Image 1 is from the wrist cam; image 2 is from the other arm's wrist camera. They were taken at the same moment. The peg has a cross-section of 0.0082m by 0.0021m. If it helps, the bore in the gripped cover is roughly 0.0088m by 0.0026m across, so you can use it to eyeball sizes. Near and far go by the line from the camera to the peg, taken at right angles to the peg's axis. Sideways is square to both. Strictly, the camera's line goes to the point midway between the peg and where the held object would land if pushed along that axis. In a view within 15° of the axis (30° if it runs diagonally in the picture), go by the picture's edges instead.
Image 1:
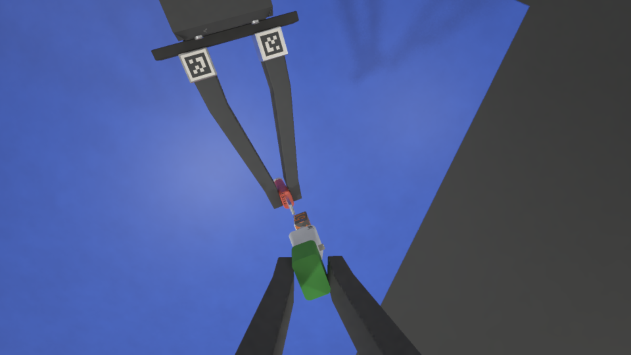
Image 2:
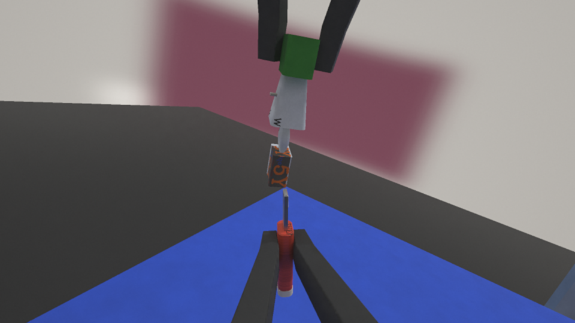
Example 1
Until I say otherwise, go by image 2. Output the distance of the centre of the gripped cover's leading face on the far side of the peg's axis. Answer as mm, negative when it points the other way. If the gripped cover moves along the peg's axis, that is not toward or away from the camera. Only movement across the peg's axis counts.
11.6

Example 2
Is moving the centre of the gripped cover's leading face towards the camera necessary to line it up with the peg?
yes

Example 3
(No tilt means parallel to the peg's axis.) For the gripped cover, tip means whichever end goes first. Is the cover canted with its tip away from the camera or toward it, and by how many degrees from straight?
Tip away from the camera, 5°

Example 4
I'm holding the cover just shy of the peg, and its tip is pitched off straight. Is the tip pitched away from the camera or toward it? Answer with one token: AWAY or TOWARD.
AWAY

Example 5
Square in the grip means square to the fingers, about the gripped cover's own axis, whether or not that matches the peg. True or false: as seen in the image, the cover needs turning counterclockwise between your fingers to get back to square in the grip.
False

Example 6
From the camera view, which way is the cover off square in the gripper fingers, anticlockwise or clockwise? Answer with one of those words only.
anticlockwise

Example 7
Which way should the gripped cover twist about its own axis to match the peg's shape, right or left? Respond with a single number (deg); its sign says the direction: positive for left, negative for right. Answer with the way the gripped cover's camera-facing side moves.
1

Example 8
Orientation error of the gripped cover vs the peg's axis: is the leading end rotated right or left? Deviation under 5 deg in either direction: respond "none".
left

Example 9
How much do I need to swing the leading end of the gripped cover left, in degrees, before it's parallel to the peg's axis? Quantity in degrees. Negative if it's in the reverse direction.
-9
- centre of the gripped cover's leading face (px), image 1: (303, 222)
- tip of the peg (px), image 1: (292, 209)
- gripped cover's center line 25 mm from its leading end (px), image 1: (305, 236)
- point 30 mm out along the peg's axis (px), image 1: (301, 227)
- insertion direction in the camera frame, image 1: [-0.26, -0.25, 0.93]
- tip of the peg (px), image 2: (285, 191)
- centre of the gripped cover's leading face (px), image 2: (276, 179)
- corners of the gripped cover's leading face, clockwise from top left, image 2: (266, 172), (283, 173), (286, 188), (268, 186)
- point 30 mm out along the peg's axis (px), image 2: (286, 135)
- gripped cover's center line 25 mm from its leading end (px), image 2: (283, 138)
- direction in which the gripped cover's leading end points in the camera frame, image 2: [-0.17, 0.90, 0.41]
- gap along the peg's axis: 1.6 mm
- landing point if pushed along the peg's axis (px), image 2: (276, 182)
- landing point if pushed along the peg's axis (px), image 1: (302, 222)
